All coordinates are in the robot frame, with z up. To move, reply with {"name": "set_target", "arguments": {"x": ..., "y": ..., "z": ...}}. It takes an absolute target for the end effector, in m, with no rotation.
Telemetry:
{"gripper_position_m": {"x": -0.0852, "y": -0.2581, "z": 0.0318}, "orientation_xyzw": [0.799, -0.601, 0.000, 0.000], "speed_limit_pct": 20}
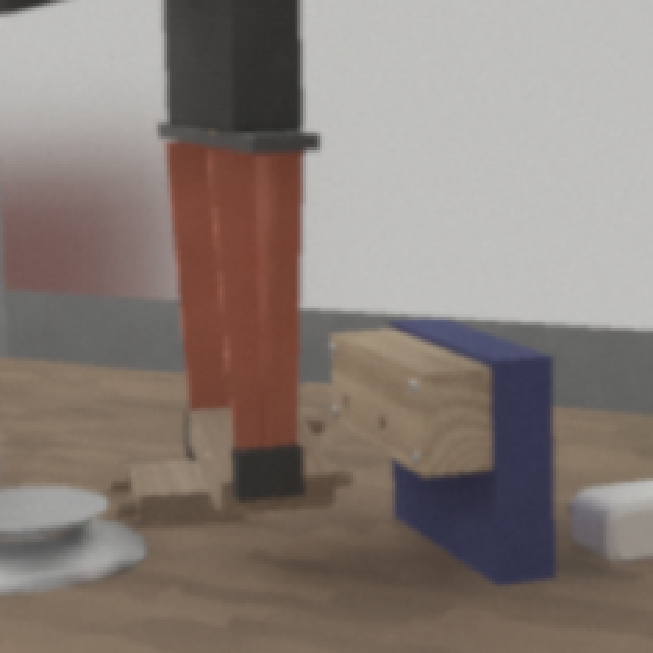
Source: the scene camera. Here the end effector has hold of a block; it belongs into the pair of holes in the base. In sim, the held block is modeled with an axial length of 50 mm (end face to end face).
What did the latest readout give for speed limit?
20%
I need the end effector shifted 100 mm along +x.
{"name": "set_target", "arguments": {"x": 0.0148, "y": -0.2581, "z": 0.0318}}
